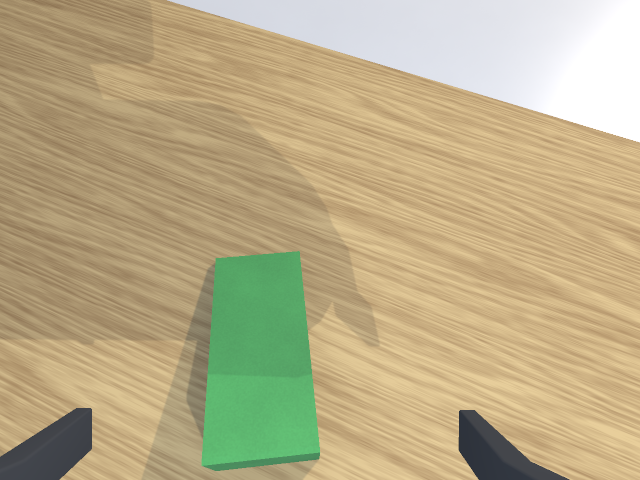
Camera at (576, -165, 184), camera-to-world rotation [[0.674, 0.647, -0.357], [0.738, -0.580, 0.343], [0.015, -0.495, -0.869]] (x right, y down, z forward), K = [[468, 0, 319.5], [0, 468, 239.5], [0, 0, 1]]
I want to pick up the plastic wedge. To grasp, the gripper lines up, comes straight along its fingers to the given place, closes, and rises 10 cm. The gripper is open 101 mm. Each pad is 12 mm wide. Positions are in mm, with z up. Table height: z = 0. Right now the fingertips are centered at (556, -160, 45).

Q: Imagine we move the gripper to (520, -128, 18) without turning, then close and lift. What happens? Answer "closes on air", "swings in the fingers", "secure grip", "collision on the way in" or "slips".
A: closes on air

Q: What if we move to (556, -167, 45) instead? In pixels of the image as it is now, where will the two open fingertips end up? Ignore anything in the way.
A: (69, 447) and (442, 448)

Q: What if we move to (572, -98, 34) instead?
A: (302, 338) and (607, 341)

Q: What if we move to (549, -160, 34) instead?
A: (97, 418) and (432, 420)

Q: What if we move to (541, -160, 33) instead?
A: (86, 398) and (411, 400)

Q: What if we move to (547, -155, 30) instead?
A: (112, 401) and (433, 403)
